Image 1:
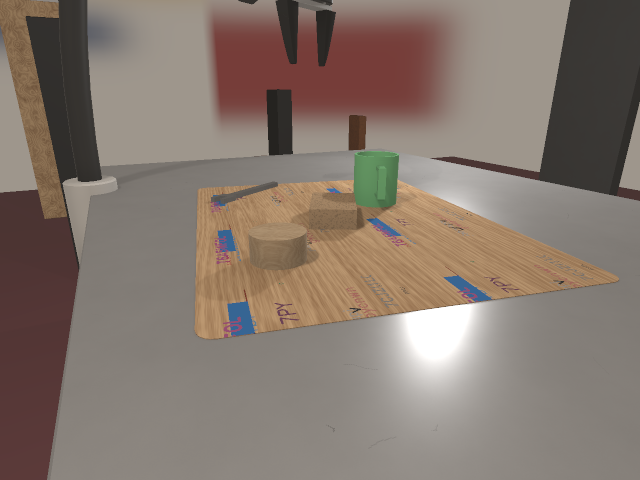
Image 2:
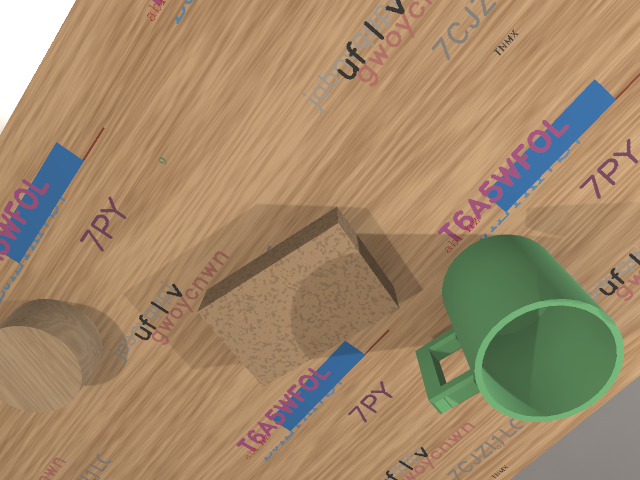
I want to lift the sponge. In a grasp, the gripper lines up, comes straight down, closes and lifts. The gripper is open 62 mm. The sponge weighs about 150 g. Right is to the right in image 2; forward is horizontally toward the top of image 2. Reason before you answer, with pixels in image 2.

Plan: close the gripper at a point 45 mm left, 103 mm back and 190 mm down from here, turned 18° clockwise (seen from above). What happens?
Open fingertips: (206, 356) and (301, 381)
Their height above the table: 22 mm
Way in: clear.
The fingers overlap it by 6 mm from their tips.
They meet a corner or a slope.
That's too steep for friction to hold.
Answer: It slips out as the fingers close.
